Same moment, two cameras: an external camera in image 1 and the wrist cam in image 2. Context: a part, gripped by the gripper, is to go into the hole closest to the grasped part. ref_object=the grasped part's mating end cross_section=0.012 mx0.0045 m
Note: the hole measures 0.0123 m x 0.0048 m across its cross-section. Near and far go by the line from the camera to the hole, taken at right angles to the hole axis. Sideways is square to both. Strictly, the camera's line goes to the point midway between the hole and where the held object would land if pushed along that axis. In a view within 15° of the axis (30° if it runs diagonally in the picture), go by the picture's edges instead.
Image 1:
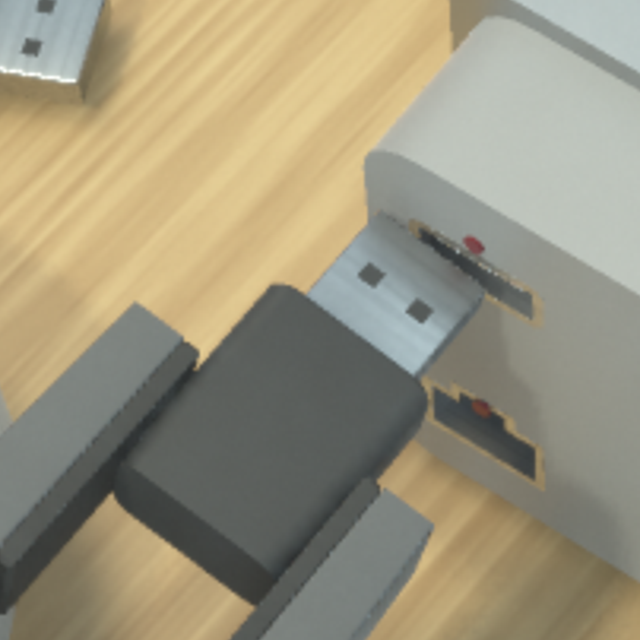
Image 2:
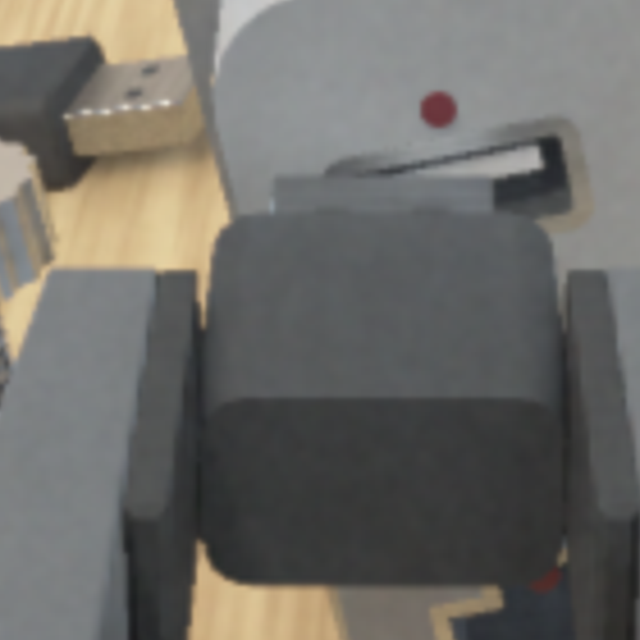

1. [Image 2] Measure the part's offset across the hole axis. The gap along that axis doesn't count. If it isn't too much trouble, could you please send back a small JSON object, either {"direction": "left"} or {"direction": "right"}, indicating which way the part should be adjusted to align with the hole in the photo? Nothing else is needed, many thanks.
{"direction": "right"}

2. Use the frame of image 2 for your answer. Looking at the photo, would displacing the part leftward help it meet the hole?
No

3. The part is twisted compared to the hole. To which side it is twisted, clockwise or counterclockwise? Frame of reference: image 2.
Clockwise

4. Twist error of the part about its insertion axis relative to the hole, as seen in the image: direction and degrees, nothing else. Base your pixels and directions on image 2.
clockwise 12°

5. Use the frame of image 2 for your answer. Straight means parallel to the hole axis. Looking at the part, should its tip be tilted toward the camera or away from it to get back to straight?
toward

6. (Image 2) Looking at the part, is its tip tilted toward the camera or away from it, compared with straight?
away
